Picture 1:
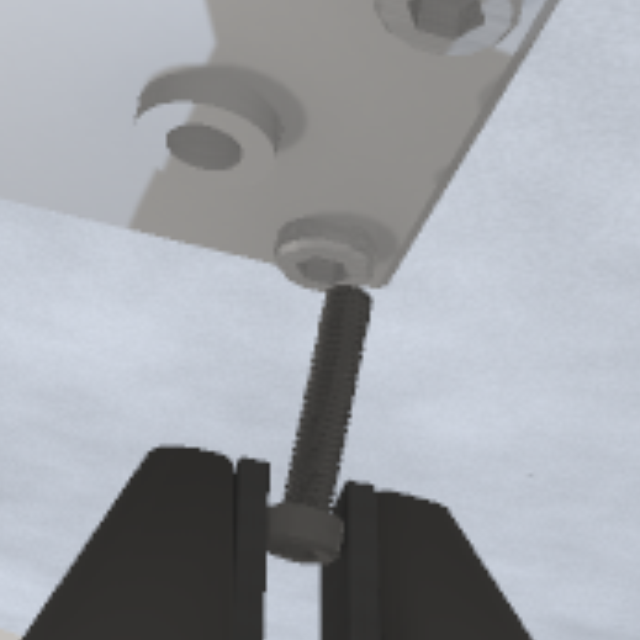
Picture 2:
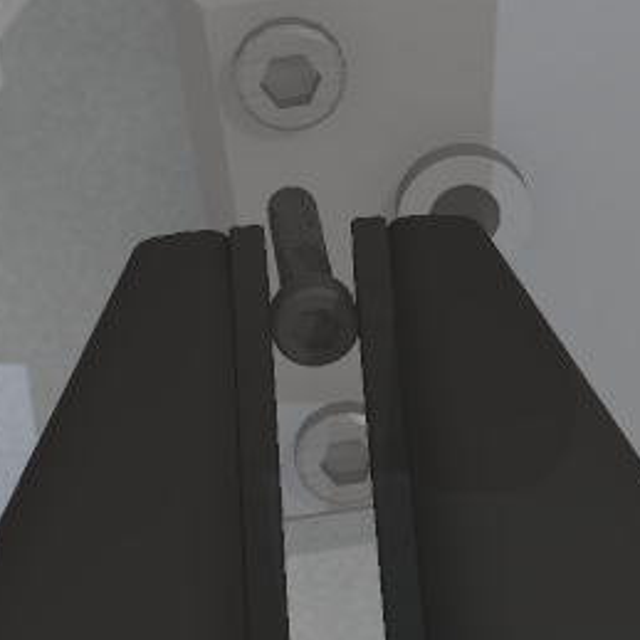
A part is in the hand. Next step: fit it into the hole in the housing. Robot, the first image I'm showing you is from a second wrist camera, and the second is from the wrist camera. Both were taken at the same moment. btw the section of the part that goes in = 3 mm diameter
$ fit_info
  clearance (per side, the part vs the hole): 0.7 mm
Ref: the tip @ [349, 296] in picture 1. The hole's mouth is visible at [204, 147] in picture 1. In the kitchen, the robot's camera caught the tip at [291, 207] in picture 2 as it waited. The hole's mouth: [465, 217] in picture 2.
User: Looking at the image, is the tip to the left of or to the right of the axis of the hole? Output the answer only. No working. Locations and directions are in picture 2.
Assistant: Left

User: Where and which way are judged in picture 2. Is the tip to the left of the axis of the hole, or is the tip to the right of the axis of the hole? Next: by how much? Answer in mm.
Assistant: 10.1 mm left

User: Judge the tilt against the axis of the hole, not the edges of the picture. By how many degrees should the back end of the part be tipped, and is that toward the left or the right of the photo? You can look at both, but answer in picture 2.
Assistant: 2°, toward the left.

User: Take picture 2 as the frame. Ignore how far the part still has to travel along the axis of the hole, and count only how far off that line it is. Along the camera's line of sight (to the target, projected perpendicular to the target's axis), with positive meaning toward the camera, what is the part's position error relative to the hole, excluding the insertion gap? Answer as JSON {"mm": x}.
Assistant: {"mm": 5.1}

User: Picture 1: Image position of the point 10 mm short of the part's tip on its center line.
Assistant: [318, 448]

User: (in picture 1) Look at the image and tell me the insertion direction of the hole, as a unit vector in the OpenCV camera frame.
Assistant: [0.17, -0.94, 0.28]

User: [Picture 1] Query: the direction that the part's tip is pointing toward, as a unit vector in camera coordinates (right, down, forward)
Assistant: [0.20, -0.94, 0.29]

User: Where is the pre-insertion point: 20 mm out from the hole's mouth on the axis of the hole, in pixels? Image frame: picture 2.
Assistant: [508, 364]

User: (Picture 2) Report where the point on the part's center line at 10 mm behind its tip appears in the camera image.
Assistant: [305, 278]

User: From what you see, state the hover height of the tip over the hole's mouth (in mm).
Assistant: 4.7

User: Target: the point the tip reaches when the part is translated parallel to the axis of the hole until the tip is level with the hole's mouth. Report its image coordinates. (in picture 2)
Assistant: [287, 177]

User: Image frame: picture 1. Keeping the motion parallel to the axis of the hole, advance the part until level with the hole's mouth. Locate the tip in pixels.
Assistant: [361, 227]
